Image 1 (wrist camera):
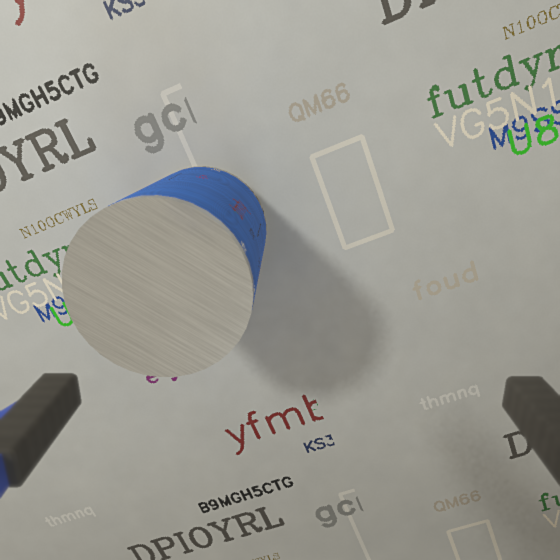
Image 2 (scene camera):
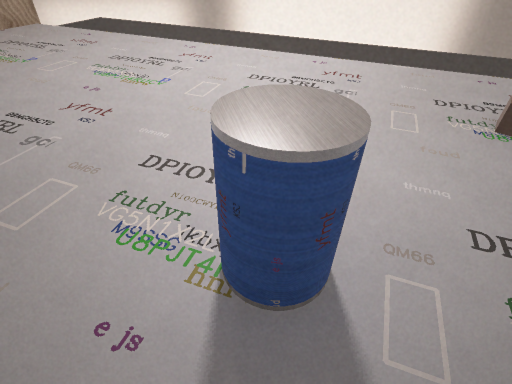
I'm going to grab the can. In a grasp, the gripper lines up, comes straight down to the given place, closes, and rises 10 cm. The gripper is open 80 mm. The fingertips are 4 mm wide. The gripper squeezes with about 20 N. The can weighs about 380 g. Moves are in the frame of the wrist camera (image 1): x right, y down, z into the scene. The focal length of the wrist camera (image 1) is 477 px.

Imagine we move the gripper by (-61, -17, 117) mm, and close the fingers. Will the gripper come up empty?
Yes

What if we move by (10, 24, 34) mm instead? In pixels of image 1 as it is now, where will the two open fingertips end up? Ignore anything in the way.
(172, 450) and (478, 454)

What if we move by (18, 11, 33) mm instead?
(201, 403) and (510, 405)

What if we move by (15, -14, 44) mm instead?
(197, 304) and (483, 305)

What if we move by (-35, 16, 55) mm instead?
(42, 398) and (303, 400)

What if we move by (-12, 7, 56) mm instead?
(116, 370) and (377, 371)
